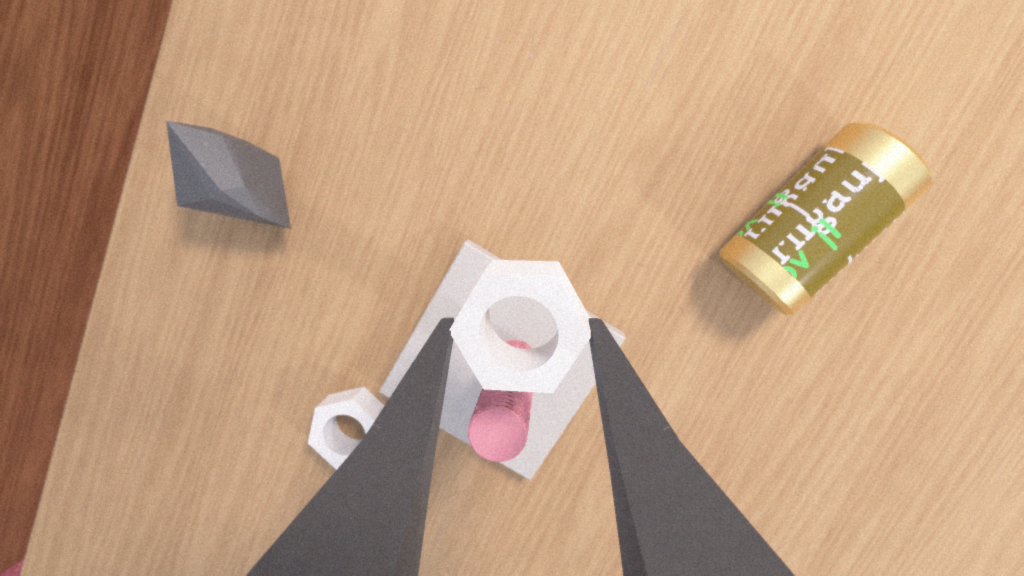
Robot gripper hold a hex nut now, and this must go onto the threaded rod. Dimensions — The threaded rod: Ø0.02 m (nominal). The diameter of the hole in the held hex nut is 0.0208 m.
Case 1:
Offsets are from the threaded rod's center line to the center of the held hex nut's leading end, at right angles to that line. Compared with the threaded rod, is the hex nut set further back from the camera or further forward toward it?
Further forward
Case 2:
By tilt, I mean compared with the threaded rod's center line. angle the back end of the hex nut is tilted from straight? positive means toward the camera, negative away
-4°
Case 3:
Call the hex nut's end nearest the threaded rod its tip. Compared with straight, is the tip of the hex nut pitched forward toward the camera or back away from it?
The tip is pitched forward toward the camera.
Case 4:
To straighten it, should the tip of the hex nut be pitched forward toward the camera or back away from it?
The tip should be pitched back away from the camera.
